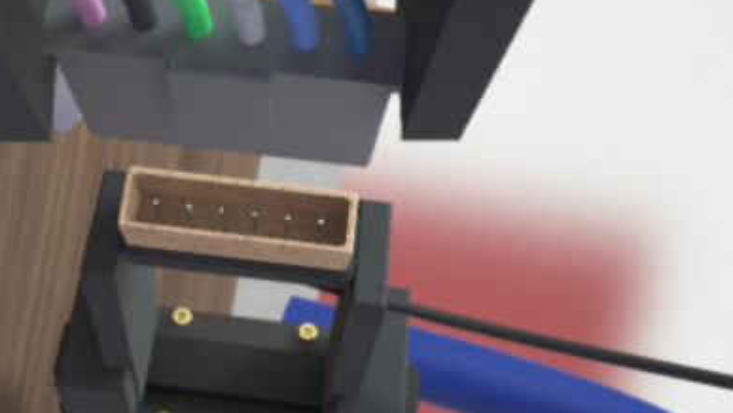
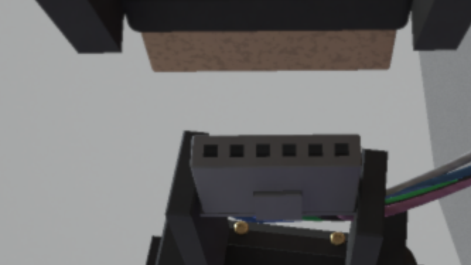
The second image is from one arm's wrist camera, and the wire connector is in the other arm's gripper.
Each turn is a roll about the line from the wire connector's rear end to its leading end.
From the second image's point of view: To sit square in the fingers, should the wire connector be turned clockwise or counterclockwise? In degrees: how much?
7.2° clockwise
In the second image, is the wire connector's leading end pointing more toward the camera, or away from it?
toward
